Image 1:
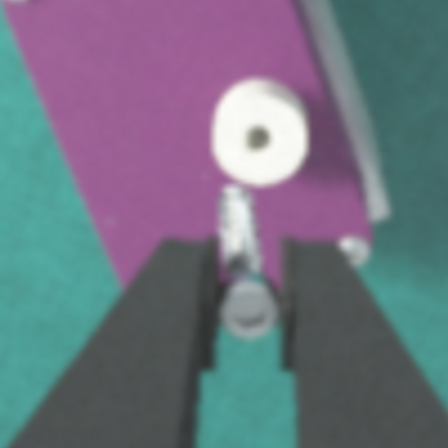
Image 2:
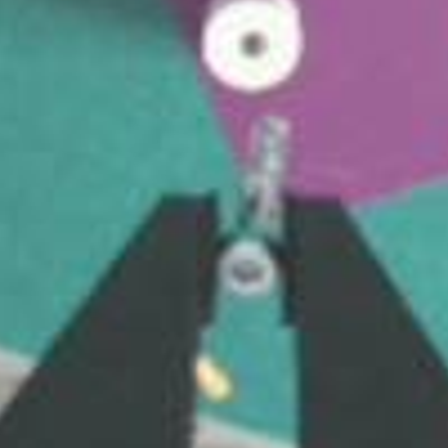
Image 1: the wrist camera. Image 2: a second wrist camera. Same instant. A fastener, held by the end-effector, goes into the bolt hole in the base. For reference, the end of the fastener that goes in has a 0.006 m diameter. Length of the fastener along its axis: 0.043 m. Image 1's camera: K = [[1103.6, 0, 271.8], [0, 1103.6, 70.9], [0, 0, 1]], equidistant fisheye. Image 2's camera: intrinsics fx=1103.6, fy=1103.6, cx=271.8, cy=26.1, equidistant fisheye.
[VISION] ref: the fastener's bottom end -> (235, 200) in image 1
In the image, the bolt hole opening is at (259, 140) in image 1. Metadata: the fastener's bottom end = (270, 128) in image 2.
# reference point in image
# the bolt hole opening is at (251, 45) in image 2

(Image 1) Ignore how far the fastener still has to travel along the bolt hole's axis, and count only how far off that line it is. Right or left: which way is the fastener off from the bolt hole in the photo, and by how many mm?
Left, 3 mm
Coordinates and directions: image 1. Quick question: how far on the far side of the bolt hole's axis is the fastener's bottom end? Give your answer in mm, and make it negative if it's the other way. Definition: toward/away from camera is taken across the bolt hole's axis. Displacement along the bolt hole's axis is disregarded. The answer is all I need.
0
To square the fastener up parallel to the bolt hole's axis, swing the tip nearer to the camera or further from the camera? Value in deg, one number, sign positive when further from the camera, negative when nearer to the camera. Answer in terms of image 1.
-0.8
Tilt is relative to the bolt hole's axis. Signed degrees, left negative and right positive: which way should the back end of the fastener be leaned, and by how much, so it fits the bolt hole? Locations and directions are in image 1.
-5.6°
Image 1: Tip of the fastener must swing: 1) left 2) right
2
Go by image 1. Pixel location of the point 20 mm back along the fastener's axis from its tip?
(241, 246)
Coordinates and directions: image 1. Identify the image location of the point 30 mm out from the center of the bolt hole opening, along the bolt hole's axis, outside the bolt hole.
(254, 194)
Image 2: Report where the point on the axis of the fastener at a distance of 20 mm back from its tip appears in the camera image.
(260, 187)
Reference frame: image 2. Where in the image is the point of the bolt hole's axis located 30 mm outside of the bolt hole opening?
(252, 112)
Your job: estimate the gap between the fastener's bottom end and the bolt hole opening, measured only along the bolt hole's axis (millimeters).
35
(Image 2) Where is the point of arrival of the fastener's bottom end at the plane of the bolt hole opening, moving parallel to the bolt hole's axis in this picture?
(266, 48)
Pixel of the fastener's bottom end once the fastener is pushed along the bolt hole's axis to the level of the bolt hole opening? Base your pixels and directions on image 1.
(244, 136)
